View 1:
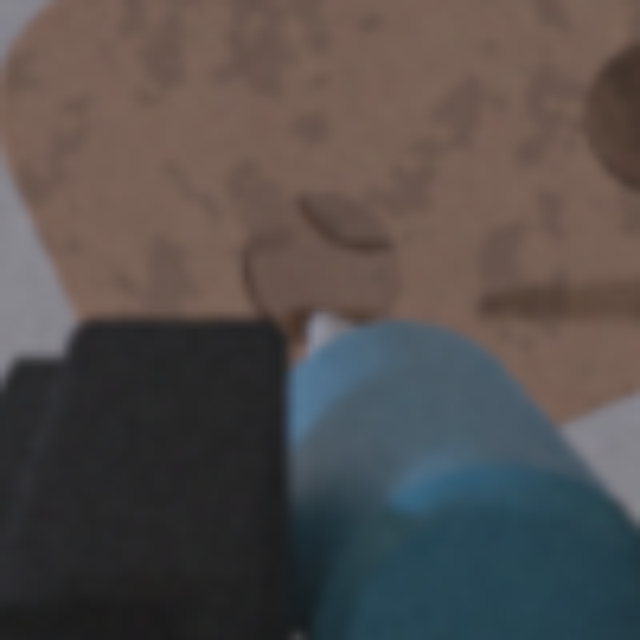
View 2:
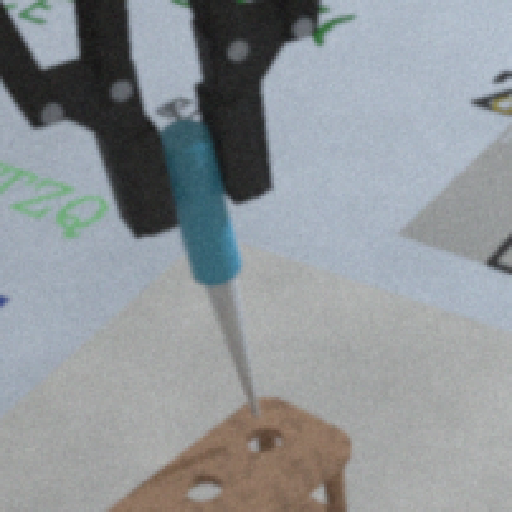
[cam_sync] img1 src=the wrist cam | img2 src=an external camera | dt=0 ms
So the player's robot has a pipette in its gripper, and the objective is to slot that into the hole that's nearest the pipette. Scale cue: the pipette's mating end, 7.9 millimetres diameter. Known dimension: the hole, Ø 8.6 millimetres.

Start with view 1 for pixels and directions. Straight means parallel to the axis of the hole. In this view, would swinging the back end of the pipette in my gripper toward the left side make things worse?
No
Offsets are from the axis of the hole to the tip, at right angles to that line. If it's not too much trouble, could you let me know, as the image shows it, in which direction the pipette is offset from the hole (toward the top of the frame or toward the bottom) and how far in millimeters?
Toward the bottom of the frame, 1.8 mm
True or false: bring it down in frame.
False
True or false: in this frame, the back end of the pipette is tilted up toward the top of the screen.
True
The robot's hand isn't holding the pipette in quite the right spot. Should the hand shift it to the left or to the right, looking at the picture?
It should shift it to the left.
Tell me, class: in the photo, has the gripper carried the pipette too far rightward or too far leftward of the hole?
It has carried it too far rightward.
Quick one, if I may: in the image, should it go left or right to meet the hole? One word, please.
left
